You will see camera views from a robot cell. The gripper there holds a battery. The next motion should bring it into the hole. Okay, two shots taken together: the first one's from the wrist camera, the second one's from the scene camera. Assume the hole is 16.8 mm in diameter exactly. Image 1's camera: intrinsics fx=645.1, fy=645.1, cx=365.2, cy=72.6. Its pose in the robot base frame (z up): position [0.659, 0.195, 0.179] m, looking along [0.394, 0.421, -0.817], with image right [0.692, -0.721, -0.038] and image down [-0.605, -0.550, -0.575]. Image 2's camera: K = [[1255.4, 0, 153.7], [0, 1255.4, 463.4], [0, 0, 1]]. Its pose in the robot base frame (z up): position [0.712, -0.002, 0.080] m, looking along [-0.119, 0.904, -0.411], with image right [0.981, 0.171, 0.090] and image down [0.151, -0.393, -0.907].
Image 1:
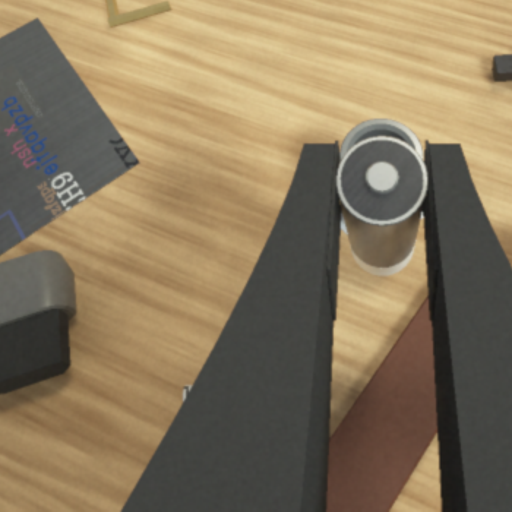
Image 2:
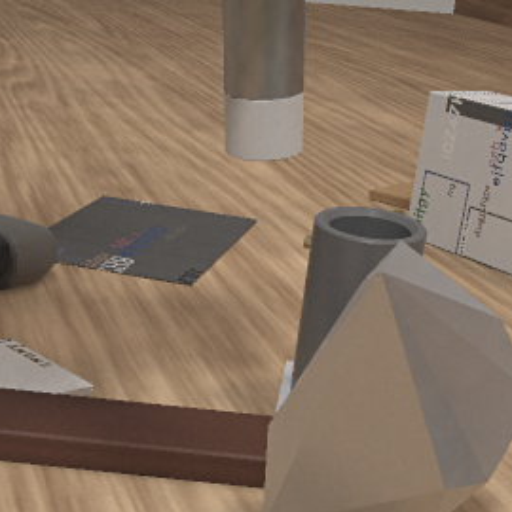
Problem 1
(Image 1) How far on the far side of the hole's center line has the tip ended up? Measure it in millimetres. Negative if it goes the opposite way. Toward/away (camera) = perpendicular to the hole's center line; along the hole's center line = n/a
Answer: -29.2
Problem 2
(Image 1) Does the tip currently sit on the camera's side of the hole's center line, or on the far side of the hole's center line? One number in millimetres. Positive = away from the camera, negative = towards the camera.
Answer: -29.2
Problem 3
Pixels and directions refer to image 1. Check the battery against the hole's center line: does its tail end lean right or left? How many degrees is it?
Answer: left, 2 deg
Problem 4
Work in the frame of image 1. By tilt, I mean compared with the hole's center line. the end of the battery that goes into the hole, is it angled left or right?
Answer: right
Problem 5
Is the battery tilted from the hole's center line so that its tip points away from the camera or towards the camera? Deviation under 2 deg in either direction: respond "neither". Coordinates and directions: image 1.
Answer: away
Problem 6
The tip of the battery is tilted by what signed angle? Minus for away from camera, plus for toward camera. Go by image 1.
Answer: -6°
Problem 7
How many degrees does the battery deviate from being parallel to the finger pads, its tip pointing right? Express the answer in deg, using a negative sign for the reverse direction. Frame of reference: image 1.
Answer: 0
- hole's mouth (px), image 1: [381, 154]
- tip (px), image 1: [382, 243]
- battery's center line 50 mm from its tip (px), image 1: [382, 178]
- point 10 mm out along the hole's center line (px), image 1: [383, 138]
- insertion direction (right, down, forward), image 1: [-0.02, 0.53, 0.85]
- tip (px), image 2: [263, 150]
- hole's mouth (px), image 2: [370, 223]
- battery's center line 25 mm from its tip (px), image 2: [264, 8]
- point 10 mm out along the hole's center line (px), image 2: [378, 174]
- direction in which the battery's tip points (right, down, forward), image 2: [0.04, 0.86, 0.50]
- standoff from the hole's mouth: 17.1 mm
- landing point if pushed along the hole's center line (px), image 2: [252, 239]
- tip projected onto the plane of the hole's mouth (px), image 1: [379, 264]
